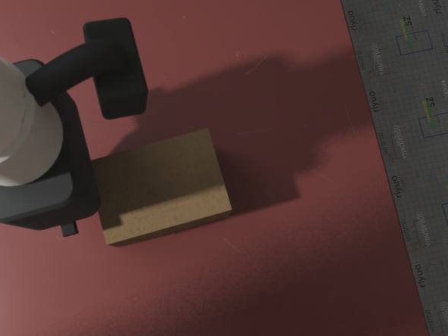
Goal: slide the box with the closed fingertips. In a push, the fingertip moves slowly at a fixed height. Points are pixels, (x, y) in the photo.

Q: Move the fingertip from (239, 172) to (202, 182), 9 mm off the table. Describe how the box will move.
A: It slides along with almost no turn.
